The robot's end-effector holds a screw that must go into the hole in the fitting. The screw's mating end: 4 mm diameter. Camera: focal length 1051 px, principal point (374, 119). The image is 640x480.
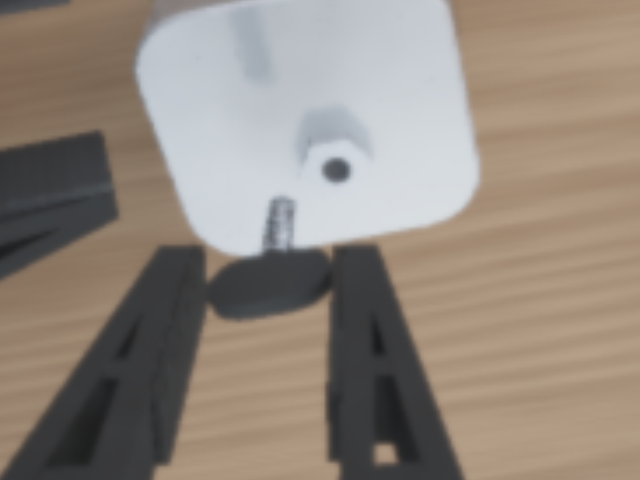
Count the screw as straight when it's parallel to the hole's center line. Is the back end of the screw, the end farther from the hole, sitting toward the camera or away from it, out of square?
Toward the camera

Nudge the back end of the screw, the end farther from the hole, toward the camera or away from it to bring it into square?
Away from it

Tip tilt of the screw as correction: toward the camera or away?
As correction, the tip should be tilted 6° toward the camera.

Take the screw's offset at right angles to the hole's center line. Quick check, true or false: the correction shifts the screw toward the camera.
True

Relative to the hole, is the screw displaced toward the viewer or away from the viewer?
Away from the viewer

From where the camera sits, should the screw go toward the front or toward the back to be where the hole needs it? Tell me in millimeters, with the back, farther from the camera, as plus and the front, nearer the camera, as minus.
-3 mm

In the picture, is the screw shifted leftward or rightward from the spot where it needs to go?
It's shifted leftward.

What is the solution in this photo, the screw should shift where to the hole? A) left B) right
B
